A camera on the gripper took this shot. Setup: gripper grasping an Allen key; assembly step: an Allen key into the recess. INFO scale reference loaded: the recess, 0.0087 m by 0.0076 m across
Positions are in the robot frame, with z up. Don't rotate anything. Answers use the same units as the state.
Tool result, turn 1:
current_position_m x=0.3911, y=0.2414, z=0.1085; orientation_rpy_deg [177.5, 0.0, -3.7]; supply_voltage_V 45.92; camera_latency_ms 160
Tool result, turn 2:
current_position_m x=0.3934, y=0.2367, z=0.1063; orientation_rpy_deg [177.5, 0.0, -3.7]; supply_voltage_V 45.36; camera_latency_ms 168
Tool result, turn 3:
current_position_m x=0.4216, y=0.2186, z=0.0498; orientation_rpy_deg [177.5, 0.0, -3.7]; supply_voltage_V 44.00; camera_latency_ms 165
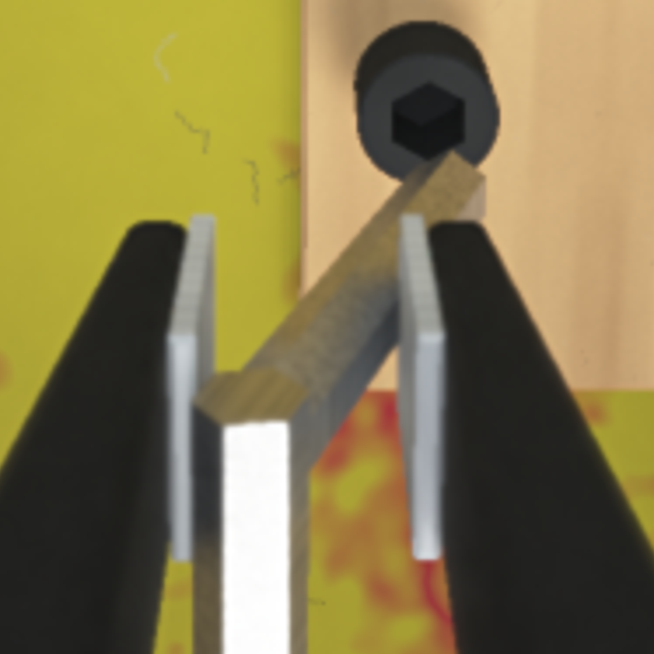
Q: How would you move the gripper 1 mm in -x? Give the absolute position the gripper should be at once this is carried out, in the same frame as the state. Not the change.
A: x=0.4206, y=0.2186, z=0.0498
